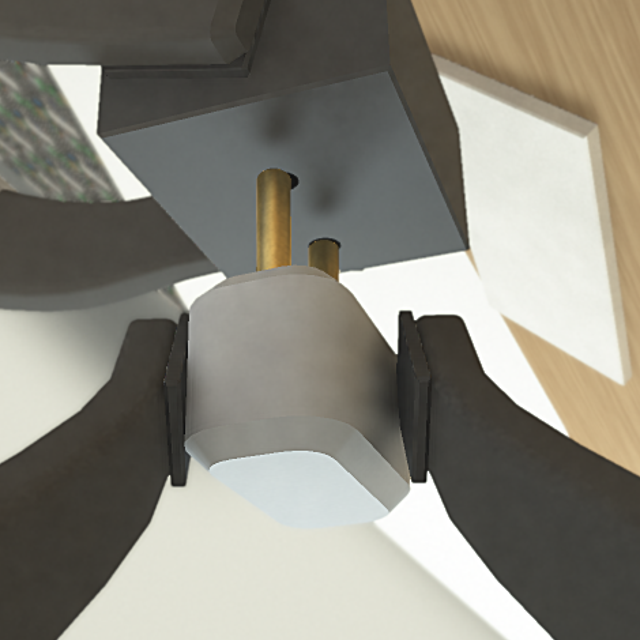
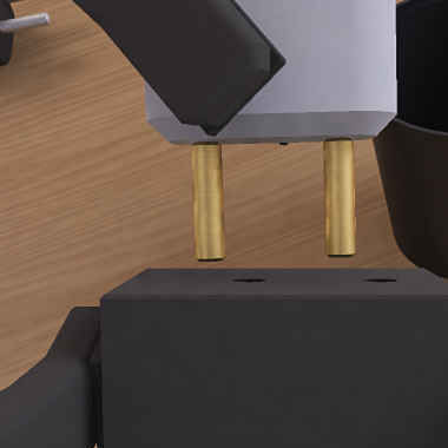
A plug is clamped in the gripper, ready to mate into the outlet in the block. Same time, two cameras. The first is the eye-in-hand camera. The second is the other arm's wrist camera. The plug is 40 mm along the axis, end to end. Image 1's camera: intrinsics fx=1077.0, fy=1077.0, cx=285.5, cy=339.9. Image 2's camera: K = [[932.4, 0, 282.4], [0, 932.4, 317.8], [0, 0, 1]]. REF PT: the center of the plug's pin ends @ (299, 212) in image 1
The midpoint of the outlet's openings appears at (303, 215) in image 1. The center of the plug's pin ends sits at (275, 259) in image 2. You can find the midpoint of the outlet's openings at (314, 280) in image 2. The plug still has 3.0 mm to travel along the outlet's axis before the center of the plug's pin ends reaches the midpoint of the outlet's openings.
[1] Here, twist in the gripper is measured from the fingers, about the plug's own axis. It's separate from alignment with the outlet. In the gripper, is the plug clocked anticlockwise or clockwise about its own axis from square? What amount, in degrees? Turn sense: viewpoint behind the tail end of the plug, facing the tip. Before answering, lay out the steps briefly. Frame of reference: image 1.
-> Across its tip, its midline runs from (285, 215) to (314, 209)
Square in the fingers, that would run from (284, 212) to (315, 212)
So it's rolled about 21° anticlockwise
Answer: Anticlockwise, 21 degrees
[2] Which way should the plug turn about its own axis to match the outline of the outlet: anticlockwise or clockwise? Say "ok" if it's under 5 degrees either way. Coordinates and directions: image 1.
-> ok
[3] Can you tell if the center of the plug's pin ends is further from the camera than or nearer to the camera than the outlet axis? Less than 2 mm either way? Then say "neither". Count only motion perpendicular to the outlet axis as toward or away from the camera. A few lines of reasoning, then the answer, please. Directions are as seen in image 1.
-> Image 1: tip at (299, 212), outlet at (303, 215)
Image 2: tip at (275, 259), outlet at (314, 280)
Let g be the gap along the axis, d the offset away from image 1's camera, and s the offset to the right in image 1
s ≈ -0.5 mm
In image 1 it looks -0.4 mm out along the axis: 0.86 g + 0.51 d = -0.4
In image 2 it looks -5.7 mm across the axis (right is positive): 0.96 d + 0.29 s = -5.7
Solving: g = 3.0 mm, d = -5.8 mm
Answer: Nearer
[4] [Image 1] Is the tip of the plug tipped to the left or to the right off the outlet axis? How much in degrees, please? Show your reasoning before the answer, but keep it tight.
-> Tip at (299, 212)
30 mm back along its center line: (303, 414)
If it were straight, that would be at (303, 417)
The difference has a component of 0.2 px to the left
At about 7.95 px/mm, that's 0.2 / 7.95 = 0.0 mm
Its tail end leans asin(0.0 / 30) = 0° that way
Answer: 0 degrees
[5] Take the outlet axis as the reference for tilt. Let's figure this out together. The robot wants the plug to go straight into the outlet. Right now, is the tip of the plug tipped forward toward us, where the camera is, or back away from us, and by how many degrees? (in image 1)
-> Back away from us, 2 degrees.
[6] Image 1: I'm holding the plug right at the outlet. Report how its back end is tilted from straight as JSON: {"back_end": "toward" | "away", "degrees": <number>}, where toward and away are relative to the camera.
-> {"back_end": "toward", "degrees": 2}
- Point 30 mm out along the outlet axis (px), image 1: (307, 411)
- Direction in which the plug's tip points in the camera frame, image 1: [-0.01, -0.90, 0.44]
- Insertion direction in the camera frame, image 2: [0.00, 0.99, 0.14]
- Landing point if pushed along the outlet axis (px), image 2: (275, 279)
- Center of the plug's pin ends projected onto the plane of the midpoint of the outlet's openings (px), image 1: (299, 194)
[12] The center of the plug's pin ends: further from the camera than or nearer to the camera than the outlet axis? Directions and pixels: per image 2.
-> Further
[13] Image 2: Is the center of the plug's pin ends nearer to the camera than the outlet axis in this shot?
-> No
